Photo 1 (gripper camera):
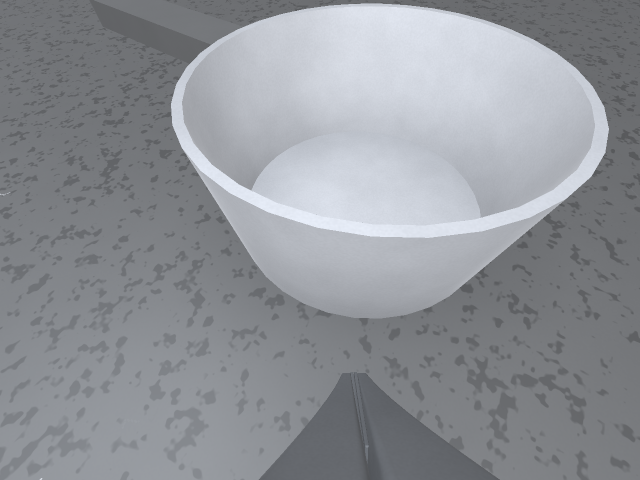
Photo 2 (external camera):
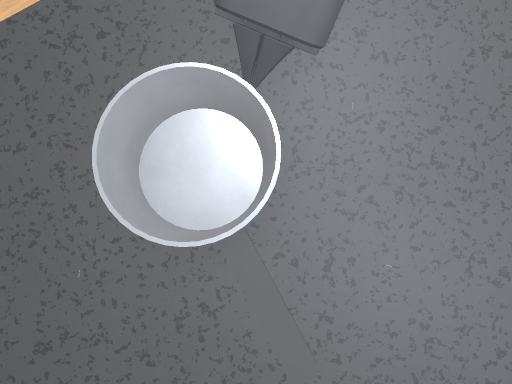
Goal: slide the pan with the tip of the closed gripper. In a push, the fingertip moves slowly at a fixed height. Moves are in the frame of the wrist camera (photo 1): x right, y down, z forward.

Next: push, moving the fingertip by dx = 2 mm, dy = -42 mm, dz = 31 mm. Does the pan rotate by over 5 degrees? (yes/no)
no

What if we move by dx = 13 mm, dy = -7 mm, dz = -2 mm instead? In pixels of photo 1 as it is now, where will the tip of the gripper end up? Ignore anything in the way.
(391, 364)
